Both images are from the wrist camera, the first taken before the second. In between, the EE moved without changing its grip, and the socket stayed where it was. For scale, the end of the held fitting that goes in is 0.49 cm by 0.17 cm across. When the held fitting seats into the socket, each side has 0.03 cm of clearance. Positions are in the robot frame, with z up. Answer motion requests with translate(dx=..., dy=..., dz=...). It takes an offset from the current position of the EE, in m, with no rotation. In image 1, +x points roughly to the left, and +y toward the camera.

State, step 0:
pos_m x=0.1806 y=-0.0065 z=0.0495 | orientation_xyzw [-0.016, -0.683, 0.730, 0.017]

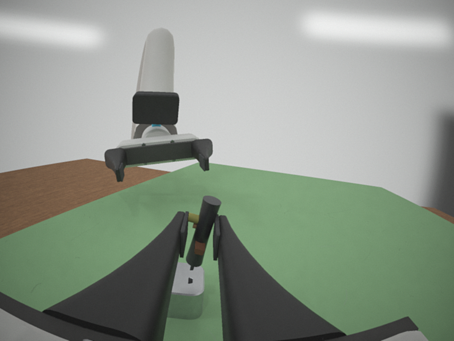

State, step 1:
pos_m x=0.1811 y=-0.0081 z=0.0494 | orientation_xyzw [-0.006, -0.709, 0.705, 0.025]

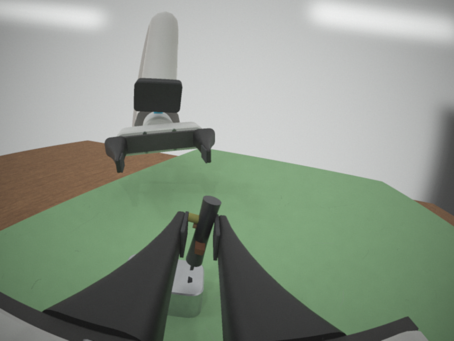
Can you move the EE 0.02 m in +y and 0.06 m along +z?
translate(dx=0.0000, dy=0.0200, dz=0.0600)
